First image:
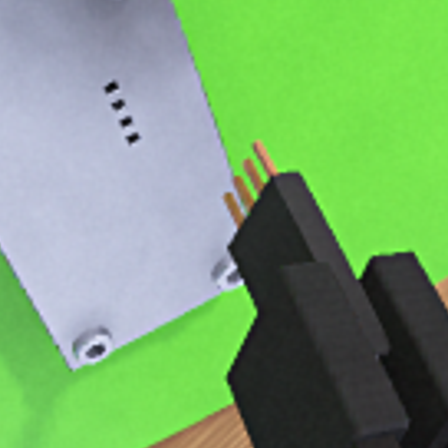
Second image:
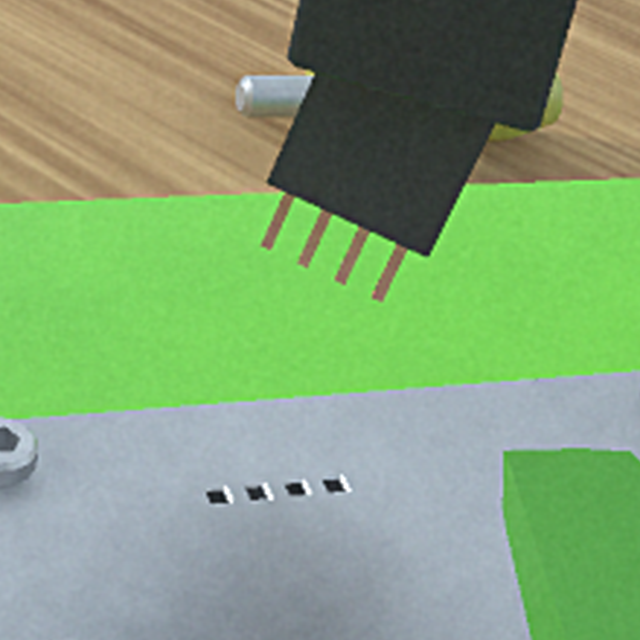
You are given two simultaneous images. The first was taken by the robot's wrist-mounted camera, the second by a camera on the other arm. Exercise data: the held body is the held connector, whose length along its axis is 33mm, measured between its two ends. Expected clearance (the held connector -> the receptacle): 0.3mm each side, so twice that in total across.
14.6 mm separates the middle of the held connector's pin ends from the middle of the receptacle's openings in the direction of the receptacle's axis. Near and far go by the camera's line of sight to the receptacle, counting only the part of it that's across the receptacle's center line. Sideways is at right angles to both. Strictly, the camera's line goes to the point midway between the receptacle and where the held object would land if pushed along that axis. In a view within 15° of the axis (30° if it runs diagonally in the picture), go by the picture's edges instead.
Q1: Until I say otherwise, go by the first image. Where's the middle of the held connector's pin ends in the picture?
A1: (241, 169)

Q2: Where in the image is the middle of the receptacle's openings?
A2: (123, 114)

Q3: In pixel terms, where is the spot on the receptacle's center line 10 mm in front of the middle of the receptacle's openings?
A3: (150, 160)

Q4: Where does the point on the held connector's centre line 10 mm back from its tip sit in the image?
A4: (272, 230)

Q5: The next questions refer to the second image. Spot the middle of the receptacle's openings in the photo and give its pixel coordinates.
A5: (277, 489)

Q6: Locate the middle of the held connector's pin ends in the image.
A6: (321, 271)

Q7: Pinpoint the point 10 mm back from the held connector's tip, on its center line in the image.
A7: (366, 177)

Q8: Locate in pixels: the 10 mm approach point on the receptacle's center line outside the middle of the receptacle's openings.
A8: (296, 392)

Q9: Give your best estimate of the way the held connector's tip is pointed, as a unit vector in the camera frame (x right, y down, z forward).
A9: [-0.35, 0.86, 0.37]

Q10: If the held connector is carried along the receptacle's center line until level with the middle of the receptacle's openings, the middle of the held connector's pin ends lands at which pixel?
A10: (295, 408)

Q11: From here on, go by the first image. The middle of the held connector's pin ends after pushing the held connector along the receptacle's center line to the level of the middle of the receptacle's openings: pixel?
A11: (196, 103)

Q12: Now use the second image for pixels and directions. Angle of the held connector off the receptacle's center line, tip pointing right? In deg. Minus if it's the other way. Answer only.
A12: -12

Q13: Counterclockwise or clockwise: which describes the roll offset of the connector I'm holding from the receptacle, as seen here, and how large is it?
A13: Clockwise, 32°.

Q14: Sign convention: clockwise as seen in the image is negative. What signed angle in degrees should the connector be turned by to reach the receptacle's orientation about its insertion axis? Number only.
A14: 32

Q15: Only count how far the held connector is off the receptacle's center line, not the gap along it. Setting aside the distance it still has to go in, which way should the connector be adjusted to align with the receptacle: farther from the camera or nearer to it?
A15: Nearer

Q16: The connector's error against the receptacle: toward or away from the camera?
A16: Away

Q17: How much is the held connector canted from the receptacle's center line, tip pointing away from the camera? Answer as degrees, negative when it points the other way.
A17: -3

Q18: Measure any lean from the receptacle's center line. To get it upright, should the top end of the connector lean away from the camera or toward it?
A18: toward

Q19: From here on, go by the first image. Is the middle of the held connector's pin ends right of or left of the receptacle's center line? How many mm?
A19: 9 mm right

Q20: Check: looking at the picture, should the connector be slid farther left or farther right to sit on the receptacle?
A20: Farther left
